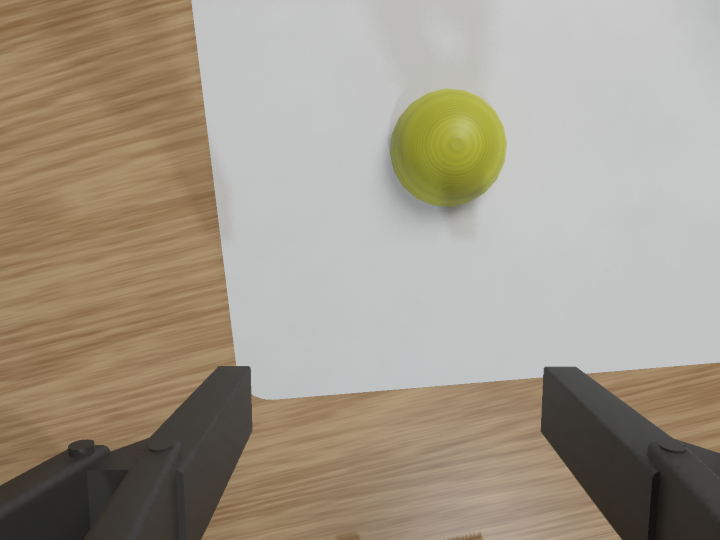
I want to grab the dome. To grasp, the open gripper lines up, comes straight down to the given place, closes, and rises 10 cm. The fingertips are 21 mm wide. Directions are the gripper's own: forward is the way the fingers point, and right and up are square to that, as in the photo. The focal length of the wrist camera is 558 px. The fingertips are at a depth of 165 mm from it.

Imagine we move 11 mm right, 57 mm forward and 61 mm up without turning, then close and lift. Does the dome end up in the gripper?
No.

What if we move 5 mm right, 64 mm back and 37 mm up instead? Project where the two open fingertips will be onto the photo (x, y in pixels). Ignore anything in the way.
(201, 332) and (696, 332)

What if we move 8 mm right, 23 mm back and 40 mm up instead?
(262, 277) and (613, 277)

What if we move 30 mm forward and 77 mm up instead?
(263, 141) and (523, 141)

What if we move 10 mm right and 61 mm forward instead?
(306, 344) and (519, 345)

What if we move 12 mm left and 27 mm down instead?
(215, 484) and (499, 485)

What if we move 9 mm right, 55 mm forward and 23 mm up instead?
(300, 292) and (521, 292)

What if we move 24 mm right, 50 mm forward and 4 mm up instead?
(338, 342) and (563, 342)
